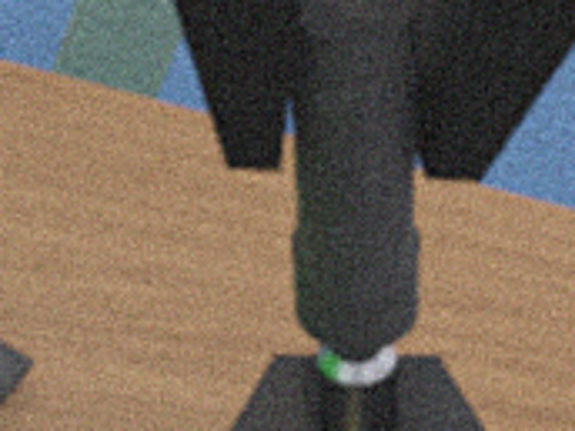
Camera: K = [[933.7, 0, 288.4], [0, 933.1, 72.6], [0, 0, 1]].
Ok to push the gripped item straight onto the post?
Yes. It's lined up and straight, so guide it straight on.
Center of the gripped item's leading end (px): (356, 309)
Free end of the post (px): (356, 344)
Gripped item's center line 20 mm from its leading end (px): (354, 161)
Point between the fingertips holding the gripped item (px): (345, 134)
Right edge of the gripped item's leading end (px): (418, 309)
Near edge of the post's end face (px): (356, 364)

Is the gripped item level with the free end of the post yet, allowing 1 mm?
No
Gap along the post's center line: 5.1 mm
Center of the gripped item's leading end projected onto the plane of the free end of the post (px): (356, 343)
